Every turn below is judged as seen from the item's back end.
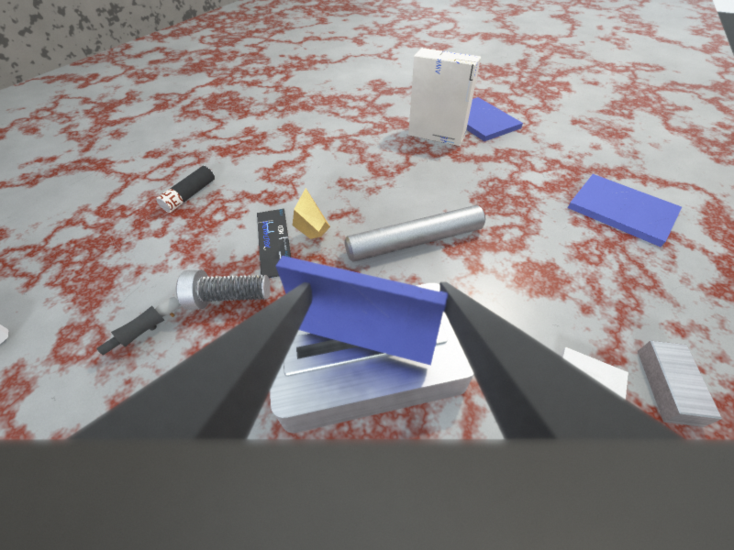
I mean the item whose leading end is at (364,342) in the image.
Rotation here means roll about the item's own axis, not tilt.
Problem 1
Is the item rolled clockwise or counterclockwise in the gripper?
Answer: clockwise
